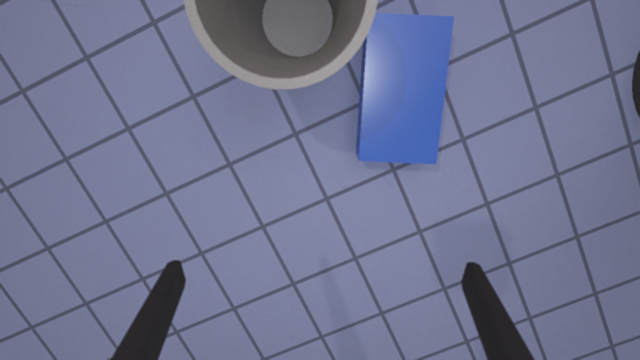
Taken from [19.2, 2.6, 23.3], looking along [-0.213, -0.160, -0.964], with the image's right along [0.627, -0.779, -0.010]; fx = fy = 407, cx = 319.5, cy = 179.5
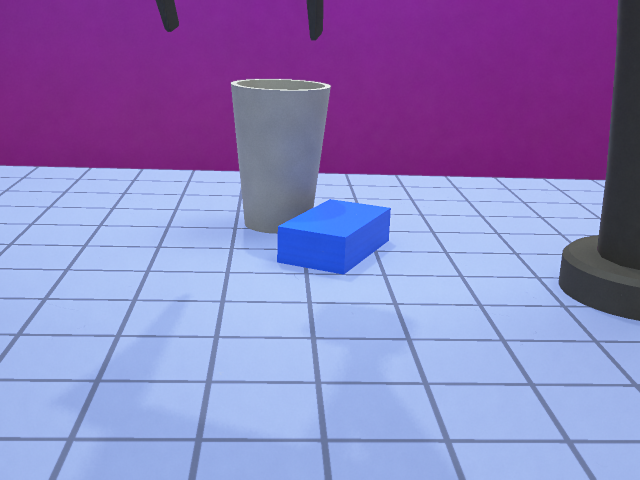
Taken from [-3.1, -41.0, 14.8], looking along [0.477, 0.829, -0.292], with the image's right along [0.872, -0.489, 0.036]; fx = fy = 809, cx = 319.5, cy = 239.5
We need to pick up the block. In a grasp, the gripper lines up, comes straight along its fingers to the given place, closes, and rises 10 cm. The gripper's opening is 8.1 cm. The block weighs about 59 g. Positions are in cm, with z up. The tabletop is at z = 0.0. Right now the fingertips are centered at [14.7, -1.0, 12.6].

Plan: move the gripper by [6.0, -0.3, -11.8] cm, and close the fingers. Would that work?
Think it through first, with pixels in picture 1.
Open fingertips: [322, 89] and [473, 90]
Their height above the table: 0.8 cm
Way in: clear.
The fingers overlap it by 1.6 cm from their tips.
Width at the pads: 4.1 cm
Once gripped, the pads press on it head-on.
Weight: about 59 g
Center of mass: [400, 90]
The pads can hold that.
Answer: Yes.
